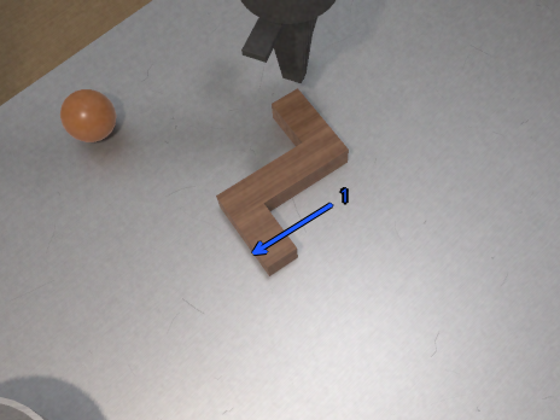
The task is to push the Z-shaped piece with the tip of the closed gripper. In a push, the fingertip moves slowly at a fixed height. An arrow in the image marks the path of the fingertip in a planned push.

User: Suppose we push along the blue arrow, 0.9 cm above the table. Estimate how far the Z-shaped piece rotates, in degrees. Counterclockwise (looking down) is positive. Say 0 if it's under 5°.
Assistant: -17
